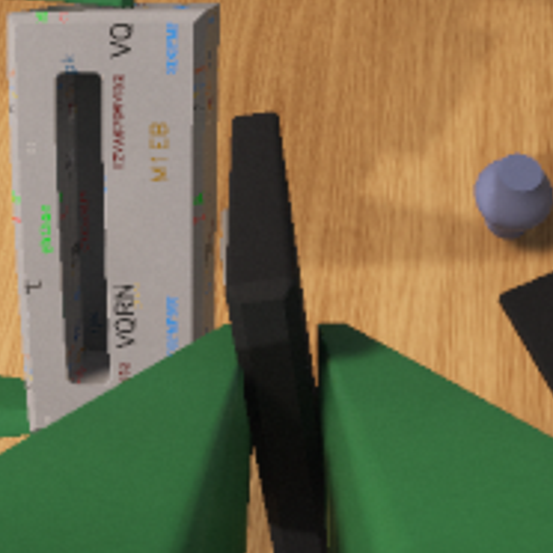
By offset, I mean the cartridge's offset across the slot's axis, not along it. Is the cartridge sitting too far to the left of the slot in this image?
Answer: No
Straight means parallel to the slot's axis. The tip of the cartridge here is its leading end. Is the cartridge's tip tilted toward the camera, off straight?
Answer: Yes.
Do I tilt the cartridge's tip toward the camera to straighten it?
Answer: No.
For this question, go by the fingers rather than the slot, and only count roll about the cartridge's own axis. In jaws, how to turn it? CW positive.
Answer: +7°
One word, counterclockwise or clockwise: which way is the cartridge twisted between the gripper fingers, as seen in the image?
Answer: counterclockwise
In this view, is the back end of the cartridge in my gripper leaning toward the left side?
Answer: No
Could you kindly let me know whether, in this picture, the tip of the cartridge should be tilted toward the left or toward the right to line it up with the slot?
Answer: The tip should be tilted toward the right.
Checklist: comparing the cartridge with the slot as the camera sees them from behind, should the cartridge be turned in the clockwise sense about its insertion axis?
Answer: Yes
